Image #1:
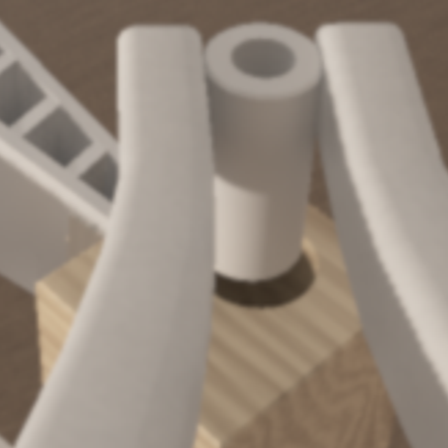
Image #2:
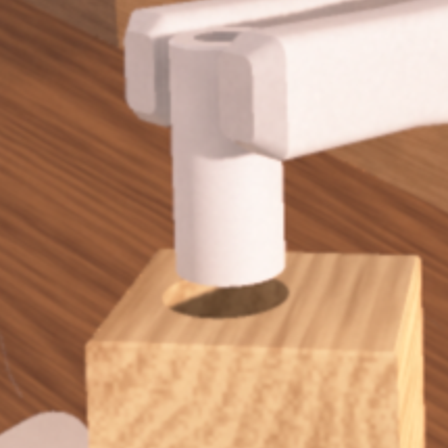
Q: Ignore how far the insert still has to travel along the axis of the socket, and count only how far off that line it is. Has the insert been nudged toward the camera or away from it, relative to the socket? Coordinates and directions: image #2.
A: Toward it

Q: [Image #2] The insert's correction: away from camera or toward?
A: Away from the camera.

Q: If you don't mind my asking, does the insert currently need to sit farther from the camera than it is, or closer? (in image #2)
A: farther
